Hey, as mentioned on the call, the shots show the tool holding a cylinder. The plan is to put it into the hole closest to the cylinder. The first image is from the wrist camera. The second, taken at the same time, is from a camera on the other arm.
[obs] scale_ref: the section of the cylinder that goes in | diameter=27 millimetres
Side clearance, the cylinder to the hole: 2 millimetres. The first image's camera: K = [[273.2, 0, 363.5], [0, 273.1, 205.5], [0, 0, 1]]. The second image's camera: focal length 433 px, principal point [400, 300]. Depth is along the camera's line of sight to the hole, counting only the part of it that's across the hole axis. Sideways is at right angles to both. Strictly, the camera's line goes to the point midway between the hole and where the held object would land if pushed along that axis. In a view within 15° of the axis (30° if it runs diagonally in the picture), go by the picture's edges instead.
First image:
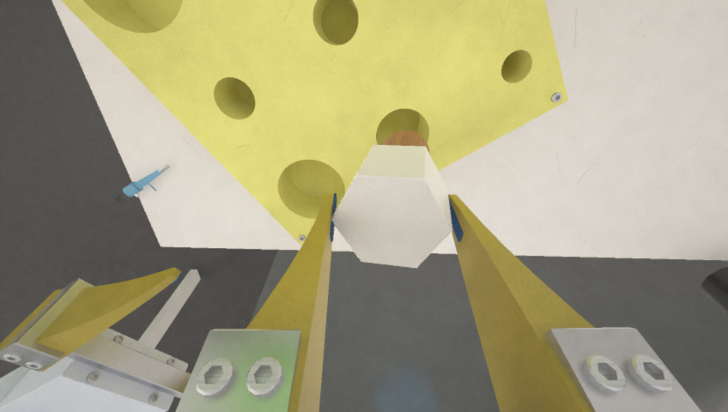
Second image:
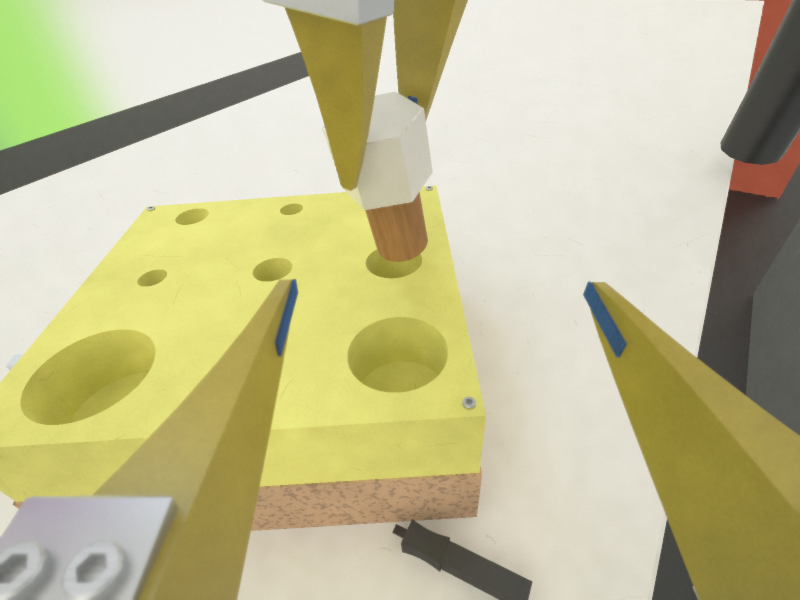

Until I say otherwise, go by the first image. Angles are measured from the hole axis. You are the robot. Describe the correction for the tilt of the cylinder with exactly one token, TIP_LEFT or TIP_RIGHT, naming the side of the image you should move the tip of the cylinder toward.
TIP_LEFT

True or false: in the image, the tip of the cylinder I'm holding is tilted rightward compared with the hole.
True

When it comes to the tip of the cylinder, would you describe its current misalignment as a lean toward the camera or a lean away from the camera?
Away

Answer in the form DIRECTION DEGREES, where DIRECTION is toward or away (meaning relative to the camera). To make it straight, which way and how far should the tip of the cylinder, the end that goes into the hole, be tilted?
toward 6

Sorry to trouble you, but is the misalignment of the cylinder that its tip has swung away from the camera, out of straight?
Yes

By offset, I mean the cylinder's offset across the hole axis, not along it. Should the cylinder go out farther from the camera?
No

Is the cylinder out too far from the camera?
Yes

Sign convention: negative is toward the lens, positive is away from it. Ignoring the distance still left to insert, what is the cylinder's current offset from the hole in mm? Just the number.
5.6

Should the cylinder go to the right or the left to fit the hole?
It should go to the right.

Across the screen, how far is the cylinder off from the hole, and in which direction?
2.9 mm to the left

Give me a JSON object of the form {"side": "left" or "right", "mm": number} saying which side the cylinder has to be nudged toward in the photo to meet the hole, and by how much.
{"side": "right", "mm": 2.9}
